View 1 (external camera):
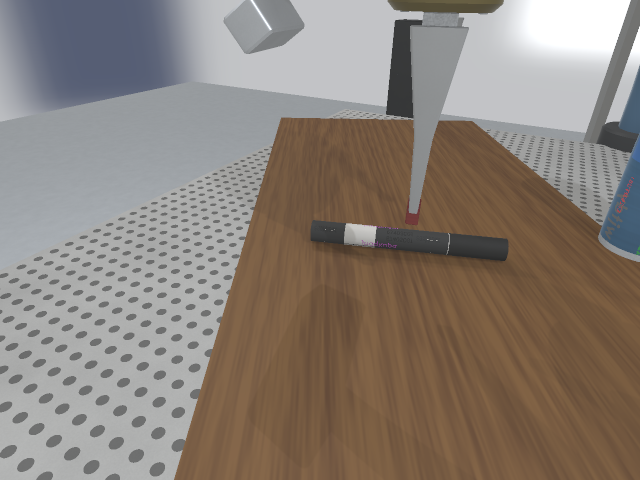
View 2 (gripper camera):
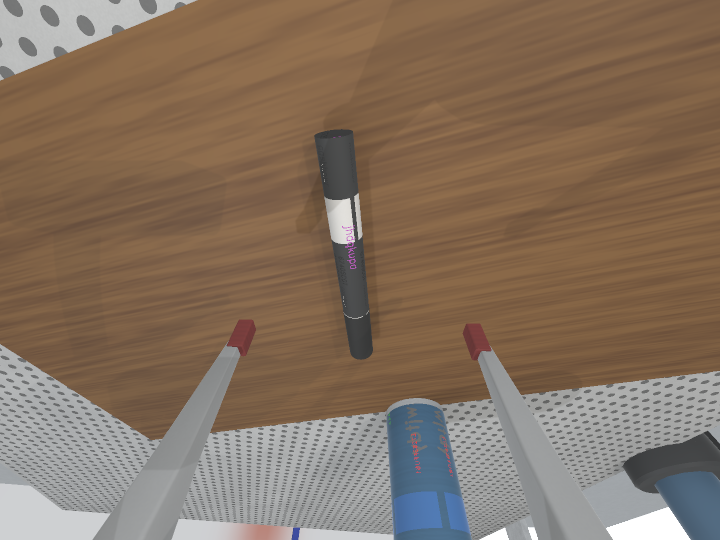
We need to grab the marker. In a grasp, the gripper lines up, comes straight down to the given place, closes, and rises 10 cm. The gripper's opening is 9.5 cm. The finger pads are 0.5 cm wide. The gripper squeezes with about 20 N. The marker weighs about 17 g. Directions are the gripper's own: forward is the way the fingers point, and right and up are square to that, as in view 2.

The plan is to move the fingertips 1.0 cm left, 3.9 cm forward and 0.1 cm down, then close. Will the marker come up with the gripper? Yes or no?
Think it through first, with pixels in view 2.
Open fingertips: (259, 273) and (426, 276)
Their height above the table: 0.7 cm
Way in: clear.
The fingers overlap it by 0.9 cm from their tips.
Width at the pads: 1.5 cm
Once gripped, the pads press on it head-on.
Weight: about 17 g
Center of mass: (351, 270), 0.4 cm horizontally from the middle of where it's gripped
The pads can hold that.
Answer: Yes

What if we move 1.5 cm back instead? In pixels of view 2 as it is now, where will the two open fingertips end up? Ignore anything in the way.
(244, 352) and (473, 356)

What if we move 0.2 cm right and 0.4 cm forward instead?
(263, 318) and (466, 321)

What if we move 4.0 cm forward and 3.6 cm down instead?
(285, 315) and (433, 318)
